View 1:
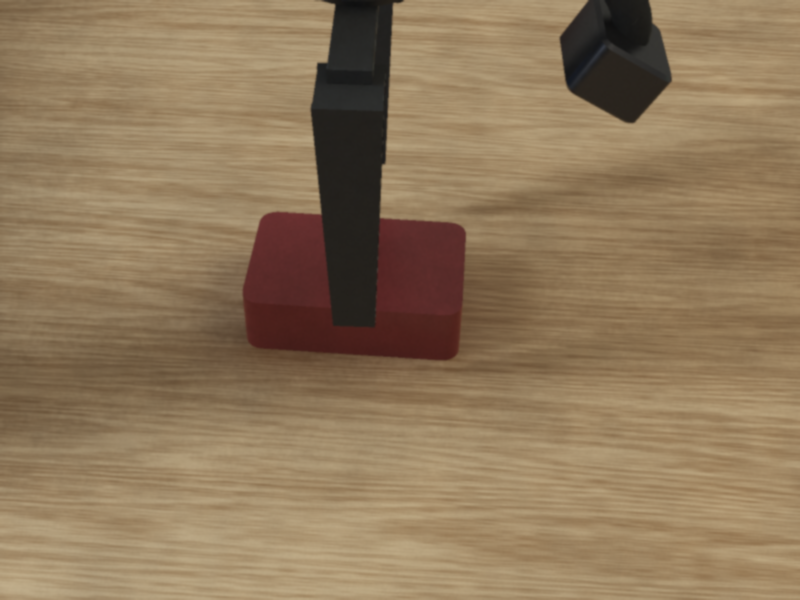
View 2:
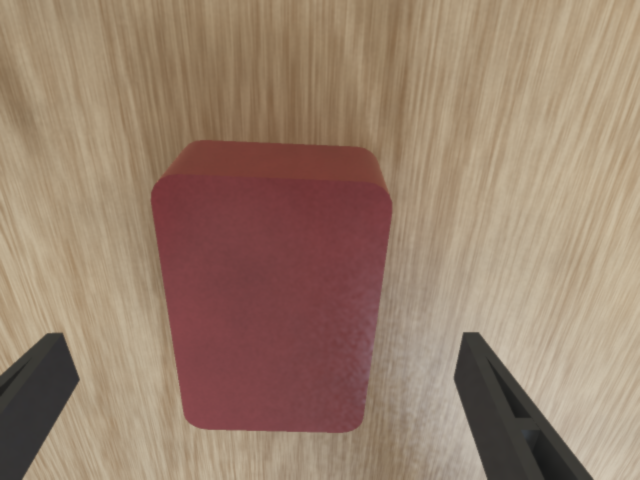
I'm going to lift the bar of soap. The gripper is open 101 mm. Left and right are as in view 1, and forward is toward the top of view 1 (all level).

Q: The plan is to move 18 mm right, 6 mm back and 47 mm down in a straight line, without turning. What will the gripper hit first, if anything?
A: The table
